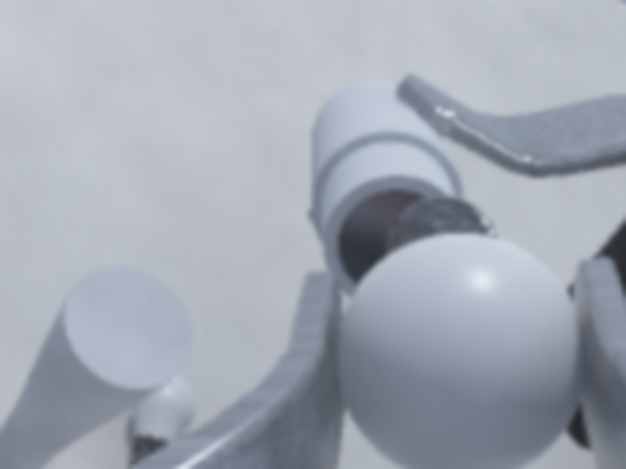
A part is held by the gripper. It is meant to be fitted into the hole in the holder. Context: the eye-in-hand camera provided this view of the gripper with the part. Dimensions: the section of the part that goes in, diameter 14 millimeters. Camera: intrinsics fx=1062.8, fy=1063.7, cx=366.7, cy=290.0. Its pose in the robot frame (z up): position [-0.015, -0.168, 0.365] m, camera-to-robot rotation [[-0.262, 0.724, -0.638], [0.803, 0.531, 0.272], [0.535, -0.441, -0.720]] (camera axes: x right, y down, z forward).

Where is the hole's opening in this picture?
(395, 245)
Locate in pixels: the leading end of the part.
(441, 246)
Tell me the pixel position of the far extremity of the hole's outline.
(409, 297)
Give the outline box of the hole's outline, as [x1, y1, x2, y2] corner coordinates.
[337, 189, 454, 298]
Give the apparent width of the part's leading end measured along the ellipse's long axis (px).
109 px
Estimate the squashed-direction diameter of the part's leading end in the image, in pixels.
100 px
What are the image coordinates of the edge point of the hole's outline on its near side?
(381, 191)
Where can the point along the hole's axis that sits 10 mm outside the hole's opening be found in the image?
(402, 275)
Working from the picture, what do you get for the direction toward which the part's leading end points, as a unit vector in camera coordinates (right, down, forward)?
[0.00, -0.41, 0.91]
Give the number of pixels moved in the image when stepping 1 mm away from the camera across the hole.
7.4
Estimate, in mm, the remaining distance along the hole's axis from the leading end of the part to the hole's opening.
2.8 mm
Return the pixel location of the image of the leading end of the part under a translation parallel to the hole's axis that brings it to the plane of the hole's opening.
(439, 238)
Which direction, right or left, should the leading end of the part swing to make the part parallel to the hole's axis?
Left
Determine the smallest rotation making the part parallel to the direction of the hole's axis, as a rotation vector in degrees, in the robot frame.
[-1, -2, 2]
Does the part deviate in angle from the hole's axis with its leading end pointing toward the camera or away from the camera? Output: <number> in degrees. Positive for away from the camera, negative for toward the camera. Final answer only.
0
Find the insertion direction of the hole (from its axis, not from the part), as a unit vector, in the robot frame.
[-0.86, 0.00, -0.51]
